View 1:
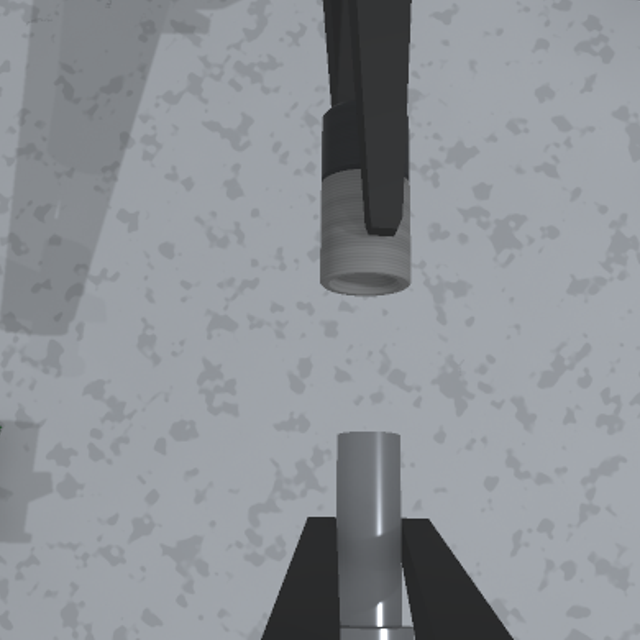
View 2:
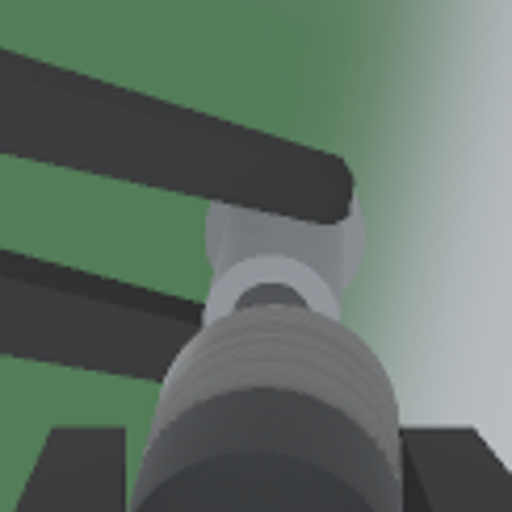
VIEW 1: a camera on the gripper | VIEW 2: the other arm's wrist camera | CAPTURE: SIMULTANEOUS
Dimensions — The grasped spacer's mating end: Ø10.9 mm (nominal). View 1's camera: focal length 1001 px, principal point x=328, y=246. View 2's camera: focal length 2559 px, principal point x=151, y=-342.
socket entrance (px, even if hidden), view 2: x=278, y=423
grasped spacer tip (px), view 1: x=368, y=435
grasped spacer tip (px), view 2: x=271, y=323
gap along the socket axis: 28 mm
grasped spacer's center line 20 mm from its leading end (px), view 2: x=280, y=263
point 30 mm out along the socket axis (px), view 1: x=365, y=450
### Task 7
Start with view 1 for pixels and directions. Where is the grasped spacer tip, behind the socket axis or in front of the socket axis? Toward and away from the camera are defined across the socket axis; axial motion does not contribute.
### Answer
in front
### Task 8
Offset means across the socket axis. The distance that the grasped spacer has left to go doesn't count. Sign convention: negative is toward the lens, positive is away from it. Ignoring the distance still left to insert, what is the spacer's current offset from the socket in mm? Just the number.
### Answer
-1
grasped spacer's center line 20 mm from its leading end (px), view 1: x=368, y=556
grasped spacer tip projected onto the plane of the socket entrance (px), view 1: x=368, y=282
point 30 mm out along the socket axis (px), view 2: x=291, y=312
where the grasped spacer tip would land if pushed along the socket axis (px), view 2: x=256, y=426
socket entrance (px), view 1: x=365, y=284
